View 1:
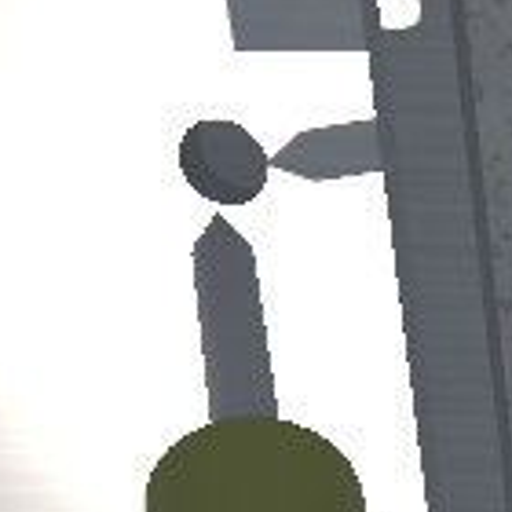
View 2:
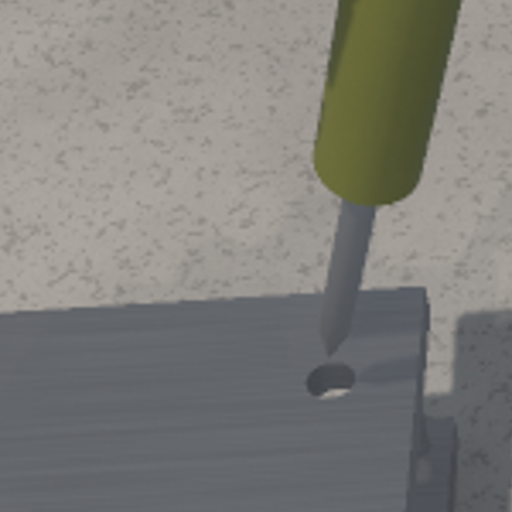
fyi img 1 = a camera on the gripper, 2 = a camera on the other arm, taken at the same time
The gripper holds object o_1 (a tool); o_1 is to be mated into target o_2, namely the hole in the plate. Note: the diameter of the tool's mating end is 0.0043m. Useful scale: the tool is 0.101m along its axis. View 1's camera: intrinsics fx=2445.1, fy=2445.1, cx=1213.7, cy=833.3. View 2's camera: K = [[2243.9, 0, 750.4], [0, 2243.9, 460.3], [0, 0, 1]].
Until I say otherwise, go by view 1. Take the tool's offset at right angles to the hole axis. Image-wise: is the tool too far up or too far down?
Too far down

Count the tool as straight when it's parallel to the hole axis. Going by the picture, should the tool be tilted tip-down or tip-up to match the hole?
tip-down

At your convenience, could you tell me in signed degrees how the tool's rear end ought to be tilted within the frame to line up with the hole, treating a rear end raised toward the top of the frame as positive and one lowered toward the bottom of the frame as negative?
+10°

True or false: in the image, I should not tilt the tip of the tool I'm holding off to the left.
True

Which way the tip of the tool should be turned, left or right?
It should be turned to the right.
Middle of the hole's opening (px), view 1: [223, 162]
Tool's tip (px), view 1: [217, 216]
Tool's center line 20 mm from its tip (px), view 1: [235, 349]
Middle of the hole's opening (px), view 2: [330, 380]
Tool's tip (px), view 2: [329, 354]
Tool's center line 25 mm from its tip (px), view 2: [352, 239]
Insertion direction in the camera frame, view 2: [0.05, 0.67, 0.74]
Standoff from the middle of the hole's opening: 0.0069 m
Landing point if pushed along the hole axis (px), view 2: [339, 391]
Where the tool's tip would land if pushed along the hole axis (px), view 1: [245, 190]
